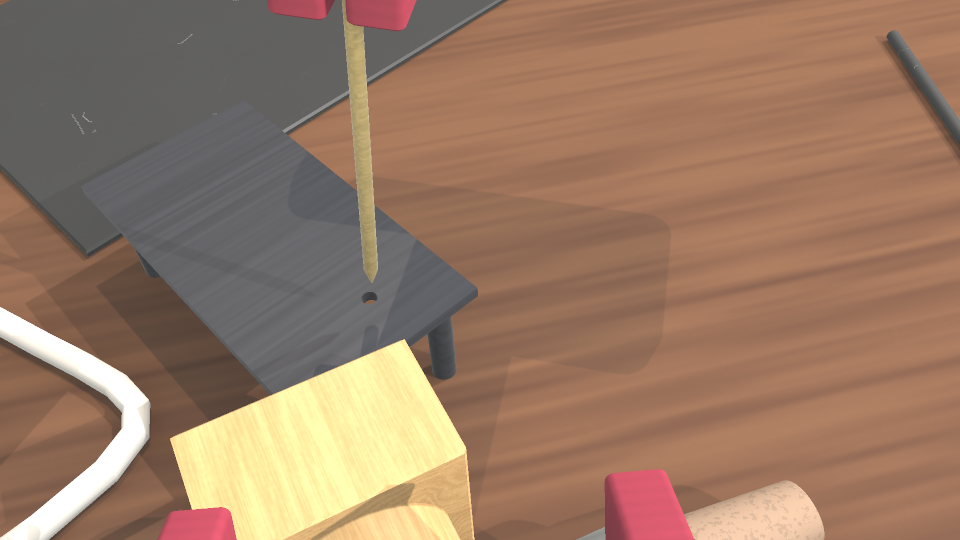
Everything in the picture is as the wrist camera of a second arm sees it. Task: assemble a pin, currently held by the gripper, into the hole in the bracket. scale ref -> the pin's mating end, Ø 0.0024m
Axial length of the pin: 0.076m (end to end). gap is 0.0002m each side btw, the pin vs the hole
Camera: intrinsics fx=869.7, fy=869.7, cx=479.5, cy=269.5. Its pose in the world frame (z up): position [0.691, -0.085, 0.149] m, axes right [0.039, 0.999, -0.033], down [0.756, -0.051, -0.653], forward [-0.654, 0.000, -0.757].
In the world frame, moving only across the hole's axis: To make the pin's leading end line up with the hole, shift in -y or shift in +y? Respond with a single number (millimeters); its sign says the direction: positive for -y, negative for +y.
+1.8
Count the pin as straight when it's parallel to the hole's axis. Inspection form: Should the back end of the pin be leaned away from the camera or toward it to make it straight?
The back end should be leaned 1.7° away from the camera.
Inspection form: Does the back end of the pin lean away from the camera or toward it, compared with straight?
The back end leans 1.7° toward the camera.
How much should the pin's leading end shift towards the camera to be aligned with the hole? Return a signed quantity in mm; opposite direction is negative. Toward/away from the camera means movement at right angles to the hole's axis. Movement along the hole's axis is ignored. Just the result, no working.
-4.5
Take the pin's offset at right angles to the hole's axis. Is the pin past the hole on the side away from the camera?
No
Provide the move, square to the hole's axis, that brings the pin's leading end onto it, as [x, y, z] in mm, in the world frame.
[-4.3, -1.8, 0.0]
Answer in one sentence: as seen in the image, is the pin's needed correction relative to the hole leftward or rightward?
Its needed correction is leftward.
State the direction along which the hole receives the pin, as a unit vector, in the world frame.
[0.00, 0.00, -1.00]
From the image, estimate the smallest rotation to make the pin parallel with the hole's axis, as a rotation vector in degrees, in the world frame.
[5, -1, 0]
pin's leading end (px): (371, 282)
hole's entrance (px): (369, 298)
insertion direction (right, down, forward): [0.03, 0.65, 0.76]
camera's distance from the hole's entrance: 15.9 cm
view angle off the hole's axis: 39.9°
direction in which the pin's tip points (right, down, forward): [-0.05, 0.65, 0.76]
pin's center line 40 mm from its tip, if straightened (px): (334, 92)
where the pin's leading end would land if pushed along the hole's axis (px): (378, 316)
